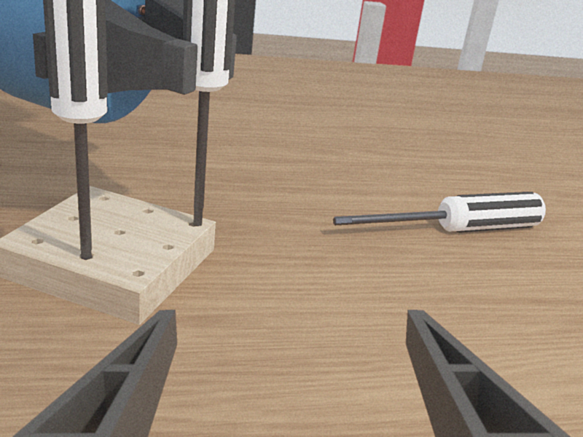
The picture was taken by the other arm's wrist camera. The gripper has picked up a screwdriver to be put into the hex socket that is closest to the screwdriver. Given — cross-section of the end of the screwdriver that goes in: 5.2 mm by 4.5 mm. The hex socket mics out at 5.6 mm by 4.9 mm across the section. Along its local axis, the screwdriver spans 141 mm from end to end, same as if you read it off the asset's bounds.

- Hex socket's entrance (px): (193, 223)
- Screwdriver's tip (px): (197, 224)
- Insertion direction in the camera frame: [-0.11, 0.88, 0.47]
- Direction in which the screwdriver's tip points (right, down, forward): [-0.11, 0.88, 0.47]
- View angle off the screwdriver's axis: 61°
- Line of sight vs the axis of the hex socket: 61°
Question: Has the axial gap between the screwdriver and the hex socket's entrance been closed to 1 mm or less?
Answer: Yes
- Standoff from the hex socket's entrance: 0.1 mm
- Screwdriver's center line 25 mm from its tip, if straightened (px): (200, 180)
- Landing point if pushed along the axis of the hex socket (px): (197, 224)
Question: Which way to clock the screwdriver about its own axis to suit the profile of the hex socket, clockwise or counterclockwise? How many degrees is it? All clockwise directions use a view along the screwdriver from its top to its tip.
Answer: Unclear from this view: somewhere between 13° clockwise and 33° counterclockwise. A closer look or another angle would help.
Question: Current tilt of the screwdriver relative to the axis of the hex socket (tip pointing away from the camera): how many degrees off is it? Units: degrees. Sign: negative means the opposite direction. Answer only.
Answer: 0
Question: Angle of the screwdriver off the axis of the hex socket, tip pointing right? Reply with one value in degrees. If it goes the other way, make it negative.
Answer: 0
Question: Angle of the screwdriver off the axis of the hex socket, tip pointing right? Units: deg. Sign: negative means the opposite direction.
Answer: 0
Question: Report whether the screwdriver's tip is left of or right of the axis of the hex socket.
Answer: Right
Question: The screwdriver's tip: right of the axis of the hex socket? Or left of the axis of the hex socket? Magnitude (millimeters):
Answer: 2.2 mm right
